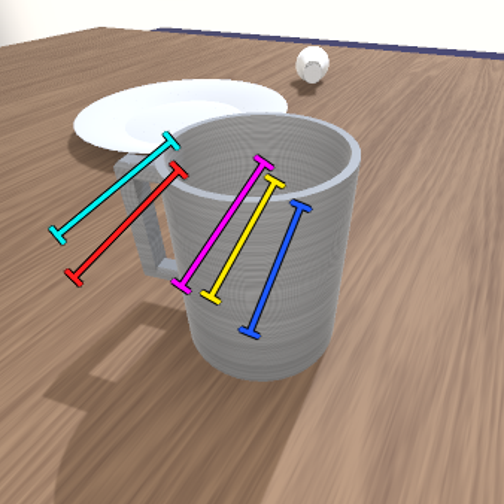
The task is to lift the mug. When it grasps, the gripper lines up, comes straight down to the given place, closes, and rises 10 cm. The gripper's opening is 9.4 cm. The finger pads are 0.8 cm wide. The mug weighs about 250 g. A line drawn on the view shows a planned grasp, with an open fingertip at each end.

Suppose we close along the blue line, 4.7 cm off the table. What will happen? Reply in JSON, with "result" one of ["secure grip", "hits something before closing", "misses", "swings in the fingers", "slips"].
{"result": "secure grip"}
